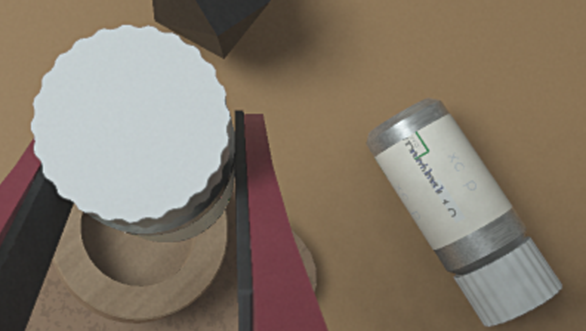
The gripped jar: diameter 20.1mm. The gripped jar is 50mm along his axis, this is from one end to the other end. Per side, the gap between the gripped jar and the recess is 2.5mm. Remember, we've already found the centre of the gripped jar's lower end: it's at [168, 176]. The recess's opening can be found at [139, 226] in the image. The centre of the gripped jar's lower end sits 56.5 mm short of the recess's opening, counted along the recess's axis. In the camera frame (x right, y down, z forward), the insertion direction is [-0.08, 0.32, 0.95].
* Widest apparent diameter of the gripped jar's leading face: 106 px
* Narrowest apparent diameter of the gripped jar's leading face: 105 px
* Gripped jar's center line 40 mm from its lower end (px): [140, 136]
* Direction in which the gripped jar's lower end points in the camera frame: [0.11, 0.21, 0.97]
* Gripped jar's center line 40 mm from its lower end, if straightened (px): [210, 95]
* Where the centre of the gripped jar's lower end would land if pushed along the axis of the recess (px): [137, 233]
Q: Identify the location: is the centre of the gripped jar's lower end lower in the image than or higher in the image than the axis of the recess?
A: Lower
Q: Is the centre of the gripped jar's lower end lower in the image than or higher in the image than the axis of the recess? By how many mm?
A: Lower, 1.5 mm
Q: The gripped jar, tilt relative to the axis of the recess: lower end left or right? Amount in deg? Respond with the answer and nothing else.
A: Right, 11°
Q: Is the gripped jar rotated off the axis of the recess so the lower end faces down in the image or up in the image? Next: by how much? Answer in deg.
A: Up, 6°
